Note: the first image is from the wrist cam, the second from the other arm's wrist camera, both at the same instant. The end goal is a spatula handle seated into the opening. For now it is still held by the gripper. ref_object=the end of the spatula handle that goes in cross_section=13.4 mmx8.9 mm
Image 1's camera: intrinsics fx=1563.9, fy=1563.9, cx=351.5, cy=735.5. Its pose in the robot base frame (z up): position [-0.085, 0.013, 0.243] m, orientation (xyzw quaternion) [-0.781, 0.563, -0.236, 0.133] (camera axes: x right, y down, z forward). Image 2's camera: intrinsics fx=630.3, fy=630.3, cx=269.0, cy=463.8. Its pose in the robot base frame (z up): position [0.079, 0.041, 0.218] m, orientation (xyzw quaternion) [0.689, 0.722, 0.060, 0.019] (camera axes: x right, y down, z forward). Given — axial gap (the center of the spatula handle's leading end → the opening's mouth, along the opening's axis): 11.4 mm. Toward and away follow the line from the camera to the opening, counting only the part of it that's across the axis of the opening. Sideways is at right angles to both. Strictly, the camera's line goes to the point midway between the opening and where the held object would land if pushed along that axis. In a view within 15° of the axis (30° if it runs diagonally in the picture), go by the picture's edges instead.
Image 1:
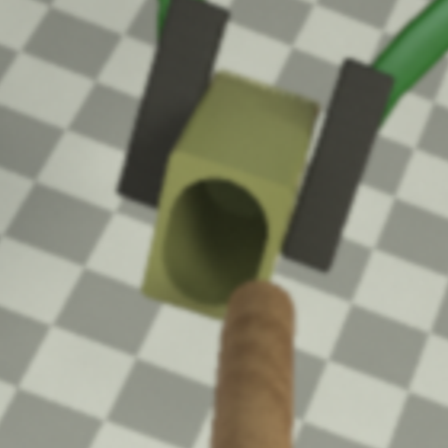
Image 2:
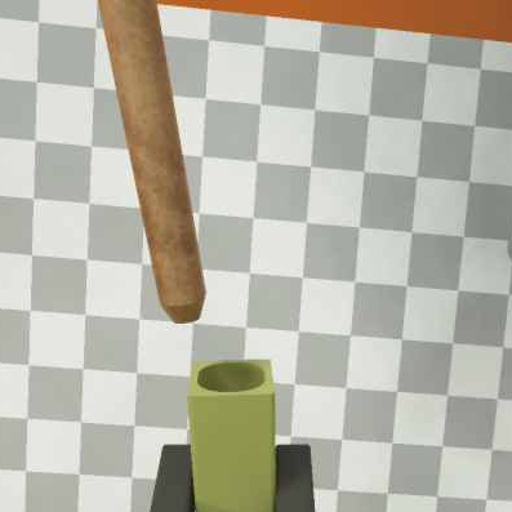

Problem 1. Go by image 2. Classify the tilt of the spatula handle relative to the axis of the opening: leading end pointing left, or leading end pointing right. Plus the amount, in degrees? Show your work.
Leading end at (187, 318)
30 mm back along its center line: (156, 151)
If it were straight, that would be at (175, 150)
The difference has a component of 19.4 px left
At about 5.67 px/mm, that's 19.4 / 5.67 = 3.4 mm
Its rear end leans asin(3.4 / 30) = 7° that way, so its leading end points right
Answer: 7° right

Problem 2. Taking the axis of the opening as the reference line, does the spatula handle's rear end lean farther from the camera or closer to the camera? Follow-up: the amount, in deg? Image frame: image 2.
2° farther

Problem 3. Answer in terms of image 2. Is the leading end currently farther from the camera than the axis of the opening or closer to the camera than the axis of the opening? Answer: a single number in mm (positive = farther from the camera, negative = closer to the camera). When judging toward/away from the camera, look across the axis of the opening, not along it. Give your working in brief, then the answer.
Image 2: leading end at (187, 318), opening at (231, 376)
Image 1: leading end at (257, 313), opening at (214, 243)
Let g be the gap along the axis, d the offset away from image 2's camera, and s the offset to the right in image 2
s ≈ -8.2 mm
In image 2 it looks 11.7 mm out along the axis: 0.94 g + 0.33 d + 0.01 s = 11.7
In image 1 it looks 5.8 mm out along the axis: 0.39 g + 0.9 d + 0.18 s = 5.8
Solving: g = 11.4 mm, d = 3.1 mm
Answer: 3.1

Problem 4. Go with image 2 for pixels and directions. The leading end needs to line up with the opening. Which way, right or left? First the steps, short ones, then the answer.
Leading end at (187, 318), opening at (231, 376)
Gap along the axis ≈ 11.4 mm
Pushed straight in, it lands at (191, 373)
Its miss has a component of 40.1 px left
Scale that way ≈ 4.87 px/mm
Offset = 40.1 / 4.87 = 8.2 mm
Answer: right
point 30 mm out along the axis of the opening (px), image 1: (177, 335)
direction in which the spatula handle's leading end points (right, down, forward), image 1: [-0.02, -0.66, 0.75]
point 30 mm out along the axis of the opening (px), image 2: (225, 219)
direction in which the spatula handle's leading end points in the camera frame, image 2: [0.13, 0.89, 0.44]
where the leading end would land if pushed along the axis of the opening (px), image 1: (268, 280)

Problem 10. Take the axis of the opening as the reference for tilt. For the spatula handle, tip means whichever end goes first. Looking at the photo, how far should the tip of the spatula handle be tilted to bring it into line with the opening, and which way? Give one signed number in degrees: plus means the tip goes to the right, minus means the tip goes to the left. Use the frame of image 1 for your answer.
7°

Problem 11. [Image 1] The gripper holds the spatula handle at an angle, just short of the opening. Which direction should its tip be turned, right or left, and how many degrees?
Right, 7 degrees

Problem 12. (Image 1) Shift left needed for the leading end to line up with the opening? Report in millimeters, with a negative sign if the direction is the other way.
8.6

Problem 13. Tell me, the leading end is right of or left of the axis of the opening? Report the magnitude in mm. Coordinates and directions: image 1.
8.6 mm right
